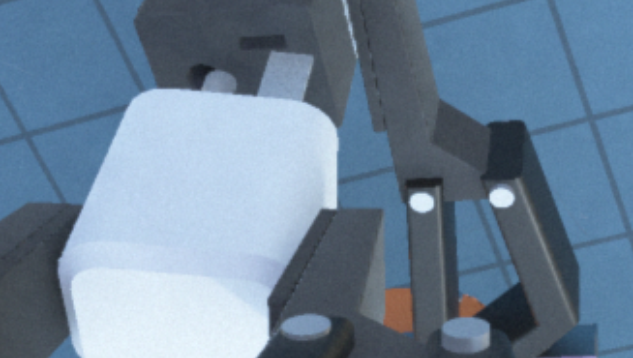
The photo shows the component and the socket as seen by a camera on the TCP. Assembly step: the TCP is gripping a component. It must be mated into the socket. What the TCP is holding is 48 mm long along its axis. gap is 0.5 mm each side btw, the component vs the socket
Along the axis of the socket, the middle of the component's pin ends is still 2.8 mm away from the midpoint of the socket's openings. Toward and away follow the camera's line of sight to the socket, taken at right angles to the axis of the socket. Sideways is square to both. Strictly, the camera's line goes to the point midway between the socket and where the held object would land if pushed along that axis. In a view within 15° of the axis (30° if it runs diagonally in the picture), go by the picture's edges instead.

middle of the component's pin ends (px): (259, 84)
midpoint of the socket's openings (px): (240, 76)
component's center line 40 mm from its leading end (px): (197, 282)
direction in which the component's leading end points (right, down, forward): [0.01, -0.61, 0.79]
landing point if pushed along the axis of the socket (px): (263, 72)

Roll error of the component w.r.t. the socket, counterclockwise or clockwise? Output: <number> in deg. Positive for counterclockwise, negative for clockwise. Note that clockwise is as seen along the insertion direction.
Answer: -12

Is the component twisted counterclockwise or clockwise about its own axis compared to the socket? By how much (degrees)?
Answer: clockwise, 12°

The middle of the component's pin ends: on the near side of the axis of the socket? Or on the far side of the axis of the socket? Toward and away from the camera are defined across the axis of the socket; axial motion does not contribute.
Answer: near side
